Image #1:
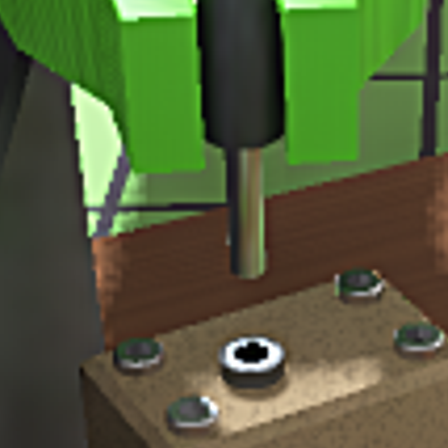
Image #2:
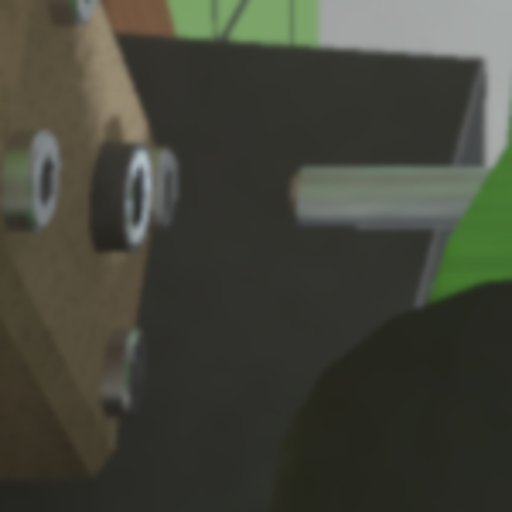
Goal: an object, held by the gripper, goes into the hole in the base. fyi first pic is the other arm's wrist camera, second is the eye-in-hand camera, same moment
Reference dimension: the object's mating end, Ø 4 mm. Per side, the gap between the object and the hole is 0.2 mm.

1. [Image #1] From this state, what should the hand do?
It's lined up and straight, so slide it straight in.
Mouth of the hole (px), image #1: (251, 353)
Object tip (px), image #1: (248, 273)
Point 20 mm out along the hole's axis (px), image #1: (244, 203)
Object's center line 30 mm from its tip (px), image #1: (237, 28)
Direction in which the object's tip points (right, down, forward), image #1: [-0.01, 0.79, 0.61]
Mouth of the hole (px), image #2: (138, 196)
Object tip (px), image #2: (293, 196)
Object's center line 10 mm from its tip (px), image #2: (435, 196)
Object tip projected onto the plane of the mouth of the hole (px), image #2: (138, 196)
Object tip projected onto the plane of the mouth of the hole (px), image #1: (251, 353)

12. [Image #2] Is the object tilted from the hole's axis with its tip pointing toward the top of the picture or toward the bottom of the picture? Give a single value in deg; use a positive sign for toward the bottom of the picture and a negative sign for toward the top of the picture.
0

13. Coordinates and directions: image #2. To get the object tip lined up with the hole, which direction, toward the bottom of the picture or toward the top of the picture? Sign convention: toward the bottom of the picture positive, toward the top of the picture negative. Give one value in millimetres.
0.0
